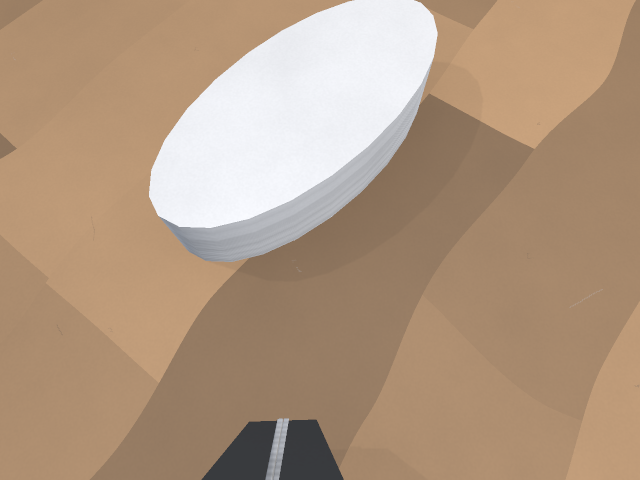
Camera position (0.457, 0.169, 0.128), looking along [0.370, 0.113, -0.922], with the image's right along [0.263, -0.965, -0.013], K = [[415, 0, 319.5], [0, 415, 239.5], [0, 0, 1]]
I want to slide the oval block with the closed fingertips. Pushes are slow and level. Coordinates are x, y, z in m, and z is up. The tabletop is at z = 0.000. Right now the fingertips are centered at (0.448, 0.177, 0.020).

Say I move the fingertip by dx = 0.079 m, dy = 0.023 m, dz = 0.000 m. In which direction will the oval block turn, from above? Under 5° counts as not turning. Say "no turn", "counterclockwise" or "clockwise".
clockwise

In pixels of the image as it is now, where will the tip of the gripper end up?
(290, 147)

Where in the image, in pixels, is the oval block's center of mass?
(307, 124)
